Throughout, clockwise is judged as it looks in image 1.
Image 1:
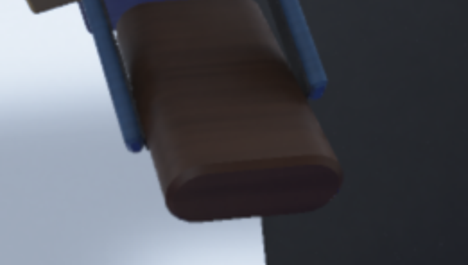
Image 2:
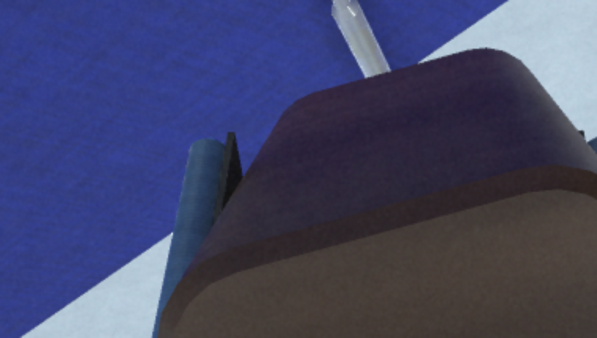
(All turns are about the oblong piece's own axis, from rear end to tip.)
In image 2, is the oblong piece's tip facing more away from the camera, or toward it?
away
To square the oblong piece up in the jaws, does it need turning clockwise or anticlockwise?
anticlockwise
